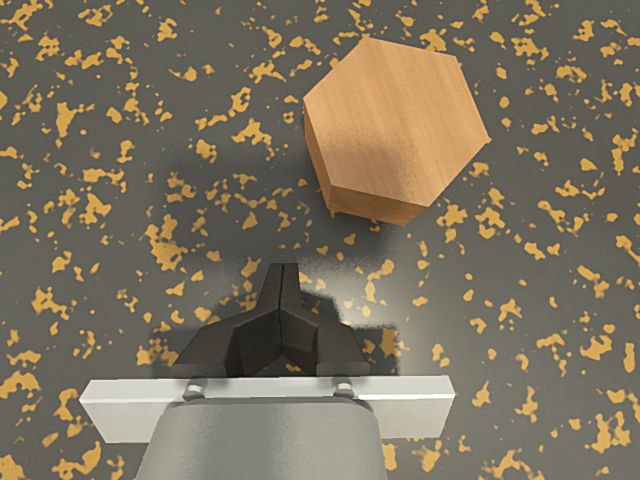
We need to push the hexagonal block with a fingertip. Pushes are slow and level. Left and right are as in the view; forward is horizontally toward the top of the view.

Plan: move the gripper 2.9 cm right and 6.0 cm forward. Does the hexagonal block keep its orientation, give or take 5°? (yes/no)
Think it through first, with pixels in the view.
The push goes from [285, 287] to [360, 134].
In the view, it goes mostly up.
The center of mass is at [386, 139]. Projected to the push's height, it's at [382, 147].
The push's line passes left of the center of mass.
Pushing up, left of the center of mass, turns it clockwise.
Answer: no
